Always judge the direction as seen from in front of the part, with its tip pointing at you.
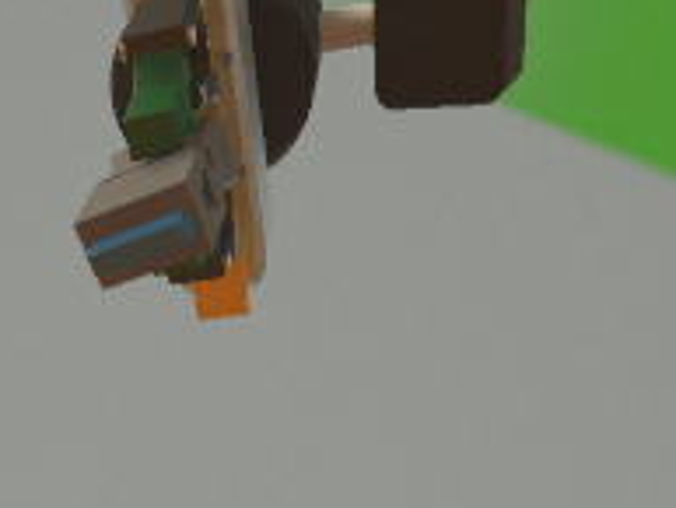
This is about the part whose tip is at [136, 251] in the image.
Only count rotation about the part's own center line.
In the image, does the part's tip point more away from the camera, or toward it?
toward
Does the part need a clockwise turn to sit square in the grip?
yes
